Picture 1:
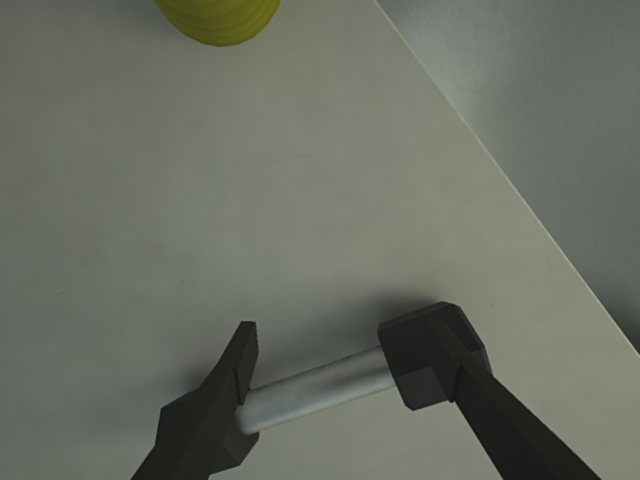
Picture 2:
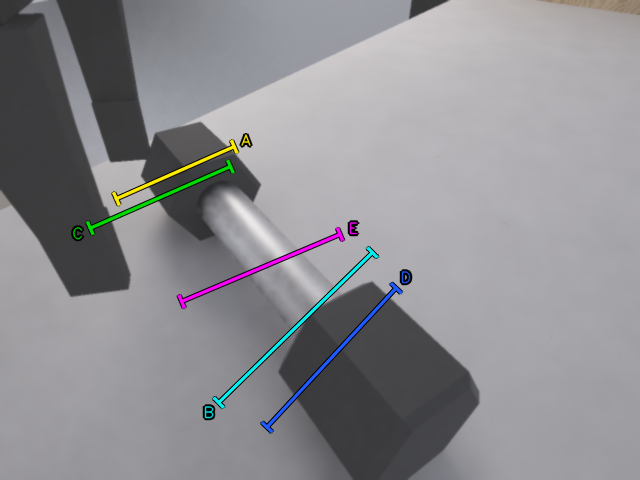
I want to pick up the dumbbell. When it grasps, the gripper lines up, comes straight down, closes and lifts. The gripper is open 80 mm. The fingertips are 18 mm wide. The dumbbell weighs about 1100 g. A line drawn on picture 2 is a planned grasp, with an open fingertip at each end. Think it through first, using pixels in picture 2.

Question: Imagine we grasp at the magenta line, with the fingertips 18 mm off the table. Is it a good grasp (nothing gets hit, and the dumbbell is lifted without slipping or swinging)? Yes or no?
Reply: Open fingertips: (181, 301) and (340, 234)
Way in: clear.
The fingers overlap it by 17 mm from their tips.
Width at the pads: 23 mm
Once gripped, the pads press on it head-on.
Weight: about 1100 g
Center of mass: (267, 256), 0 mm horizontally from the middle of where it's gripped
The pads can hold that.
Answer: Yes
